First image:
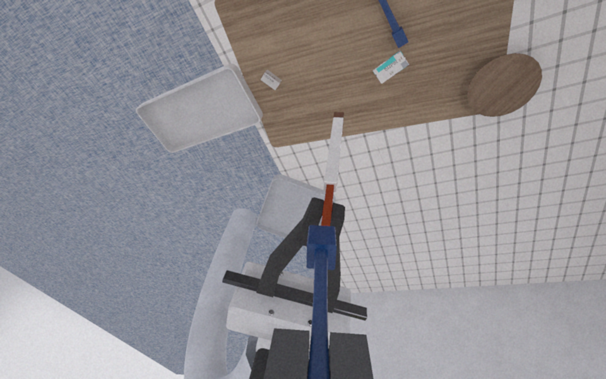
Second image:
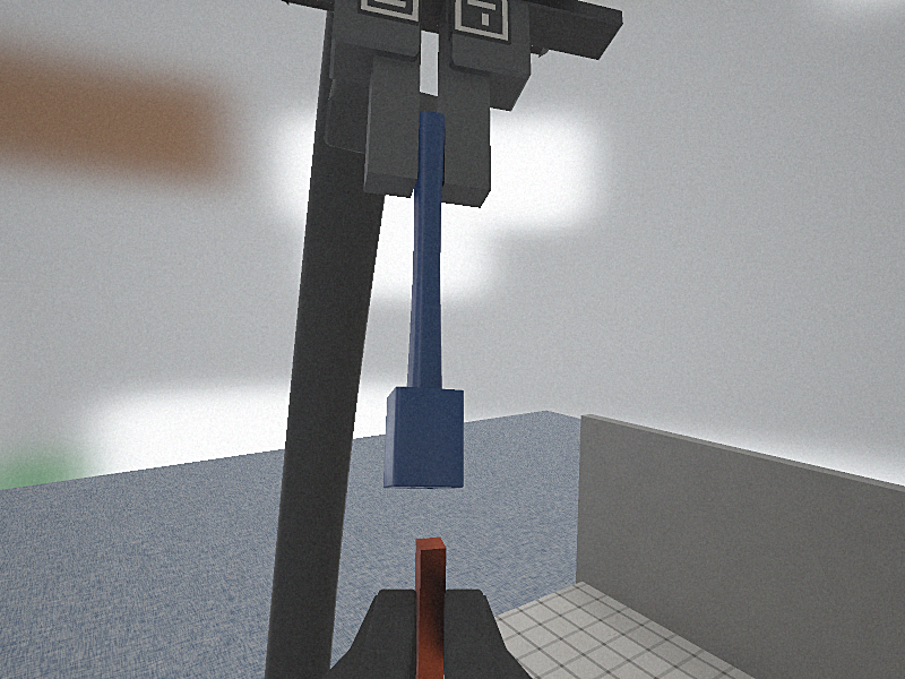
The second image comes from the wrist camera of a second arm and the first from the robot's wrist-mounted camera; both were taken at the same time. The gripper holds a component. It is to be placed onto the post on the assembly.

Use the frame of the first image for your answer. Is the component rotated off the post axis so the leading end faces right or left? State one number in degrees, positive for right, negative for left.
-3

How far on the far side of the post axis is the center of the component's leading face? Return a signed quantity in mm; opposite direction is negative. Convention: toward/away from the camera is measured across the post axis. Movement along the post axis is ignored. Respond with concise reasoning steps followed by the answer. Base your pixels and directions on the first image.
The first image: leading end at [321, 237], post at [325, 227]
The second image: leading end at [421, 488], post at [430, 543]
Let g be the gap along the axis, d the offset away from the first image's camera, and s the offset to the right in the first image
s ≈ -1.6 mm
In the first image it looks 5.9 mm out along the axis: 0.75 g + 0.66 d = 5.9
In the second image it looks 11.3 mm out along the axis: 0.91 g - 0.41 d + 0.07 s = 11.3
Solving: g = 11.0 mm, d = -3.5 mm
Answer: -3.5

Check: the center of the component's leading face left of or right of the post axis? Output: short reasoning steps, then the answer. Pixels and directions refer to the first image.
Leading end at [321, 237], post at [325, 227]
Gap along the axis ≈ 11.0 mm
Pushed straight on, it lands at [323, 223]
Its miss has a component of 2.6 px left
Scale that way ≈ 1.63 px/mm
Offset = 2.6 / 1.63 = 1.6 mm
Answer: left

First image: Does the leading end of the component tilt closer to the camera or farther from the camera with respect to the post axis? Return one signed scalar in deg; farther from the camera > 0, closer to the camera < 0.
21

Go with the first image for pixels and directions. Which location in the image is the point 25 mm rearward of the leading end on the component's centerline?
[321, 261]

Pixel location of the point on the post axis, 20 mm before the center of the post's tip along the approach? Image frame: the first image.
[322, 253]

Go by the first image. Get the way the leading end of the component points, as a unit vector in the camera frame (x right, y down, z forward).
[0.07, -0.35, 0.93]

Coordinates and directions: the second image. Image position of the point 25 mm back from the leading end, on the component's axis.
[424, 376]

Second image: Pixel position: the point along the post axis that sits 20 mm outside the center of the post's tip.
[432, 451]

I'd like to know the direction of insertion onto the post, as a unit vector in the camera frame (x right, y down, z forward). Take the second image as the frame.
[-0.02, 1.00, 0.08]

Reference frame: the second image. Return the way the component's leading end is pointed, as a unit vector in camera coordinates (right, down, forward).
[-0.01, 0.96, -0.28]

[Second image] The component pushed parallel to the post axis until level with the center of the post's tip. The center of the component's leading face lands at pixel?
[421, 537]
